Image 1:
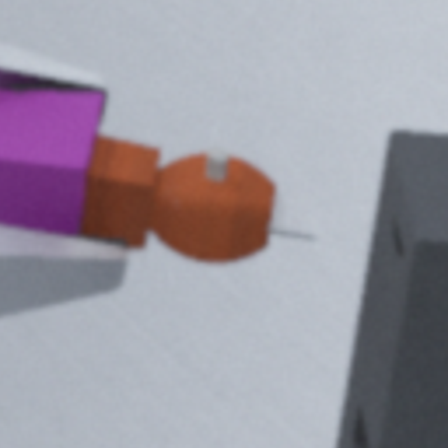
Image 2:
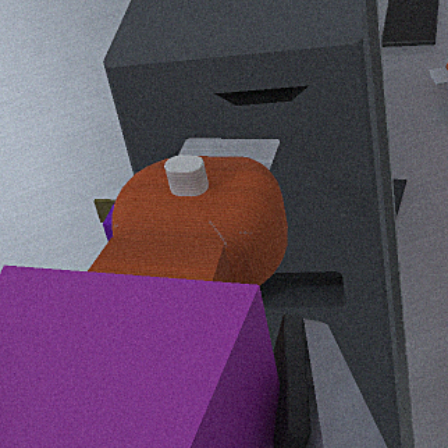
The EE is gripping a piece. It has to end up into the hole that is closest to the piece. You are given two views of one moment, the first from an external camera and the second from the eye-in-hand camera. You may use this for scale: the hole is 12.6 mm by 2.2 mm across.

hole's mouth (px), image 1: (397, 238)
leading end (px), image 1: (318, 223)
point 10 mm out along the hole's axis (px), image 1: (328, 233)
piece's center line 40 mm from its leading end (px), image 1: (39, 182)
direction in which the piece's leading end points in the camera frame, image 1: [0.99, 0.14, 0.02]
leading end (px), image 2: (234, 145)
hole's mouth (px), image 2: (262, 96)
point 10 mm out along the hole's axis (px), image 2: (255, 139)
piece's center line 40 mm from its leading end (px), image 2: (121, 405)
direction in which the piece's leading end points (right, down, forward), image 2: [0.33, -0.57, 0.76]
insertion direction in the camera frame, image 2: [0.19, -0.55, 0.81]
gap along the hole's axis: 11.1 mm
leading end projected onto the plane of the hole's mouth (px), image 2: (243, 97)
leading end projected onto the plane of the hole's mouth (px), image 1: (395, 229)
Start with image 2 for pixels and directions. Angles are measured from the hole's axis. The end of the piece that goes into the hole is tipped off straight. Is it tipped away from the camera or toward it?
toward
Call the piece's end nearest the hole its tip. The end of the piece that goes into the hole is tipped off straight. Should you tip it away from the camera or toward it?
away
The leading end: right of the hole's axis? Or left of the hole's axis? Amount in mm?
left, 2.5 mm
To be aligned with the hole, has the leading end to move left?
no
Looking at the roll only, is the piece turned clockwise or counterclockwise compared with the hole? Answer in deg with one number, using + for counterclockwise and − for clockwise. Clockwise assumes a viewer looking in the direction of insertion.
0
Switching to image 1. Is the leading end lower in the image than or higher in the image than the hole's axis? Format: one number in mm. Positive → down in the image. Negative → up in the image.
-1.3
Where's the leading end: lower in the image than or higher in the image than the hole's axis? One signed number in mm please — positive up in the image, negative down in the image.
1.3
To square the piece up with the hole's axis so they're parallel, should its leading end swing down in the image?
no
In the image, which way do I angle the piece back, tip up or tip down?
Tip up
